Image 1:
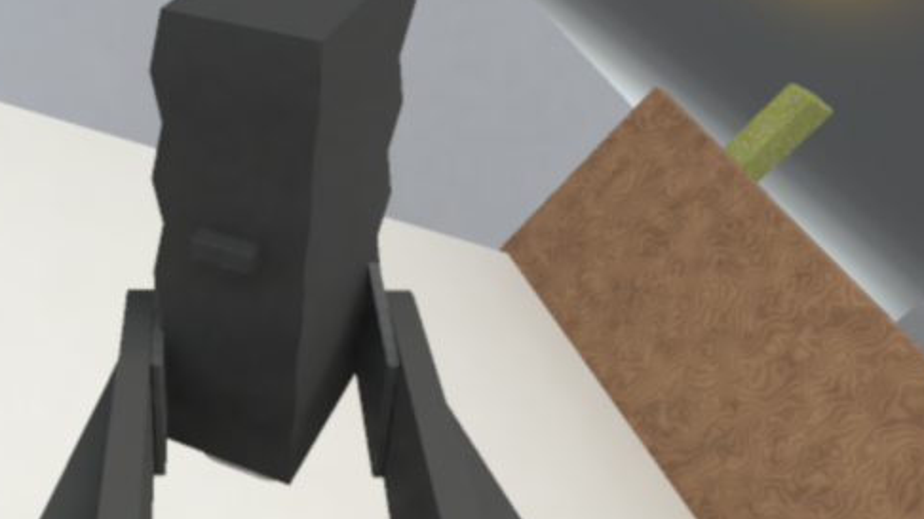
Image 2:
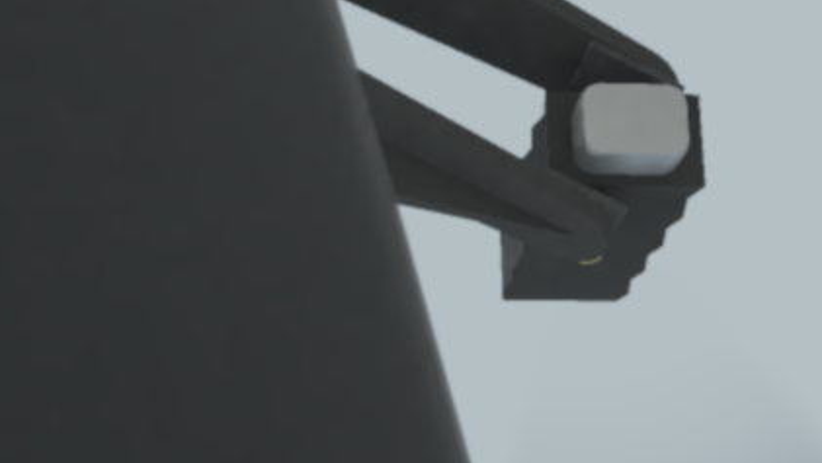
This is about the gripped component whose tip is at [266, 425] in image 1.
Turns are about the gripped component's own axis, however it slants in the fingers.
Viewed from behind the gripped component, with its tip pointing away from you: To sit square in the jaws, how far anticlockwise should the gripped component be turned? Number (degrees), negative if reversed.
27
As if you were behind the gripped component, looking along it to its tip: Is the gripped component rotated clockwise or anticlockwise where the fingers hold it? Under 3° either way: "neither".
Clockwise
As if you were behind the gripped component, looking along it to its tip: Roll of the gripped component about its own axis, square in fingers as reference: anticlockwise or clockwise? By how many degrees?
Clockwise, 27°
